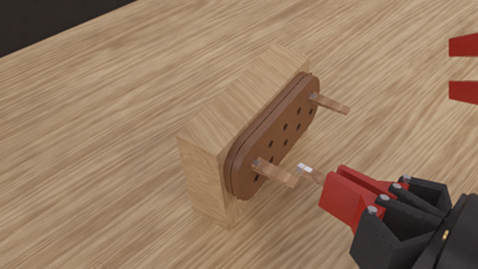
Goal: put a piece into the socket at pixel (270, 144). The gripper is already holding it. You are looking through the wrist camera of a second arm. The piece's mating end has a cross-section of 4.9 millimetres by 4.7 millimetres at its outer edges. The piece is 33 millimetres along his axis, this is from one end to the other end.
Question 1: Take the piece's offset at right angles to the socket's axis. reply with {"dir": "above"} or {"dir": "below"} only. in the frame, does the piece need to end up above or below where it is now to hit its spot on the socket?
{"dir": "above"}
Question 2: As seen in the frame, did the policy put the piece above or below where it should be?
Below
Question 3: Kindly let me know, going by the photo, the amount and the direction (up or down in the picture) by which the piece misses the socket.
Down, 5 mm
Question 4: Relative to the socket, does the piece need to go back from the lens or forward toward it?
Back from the lens, 4 mm.
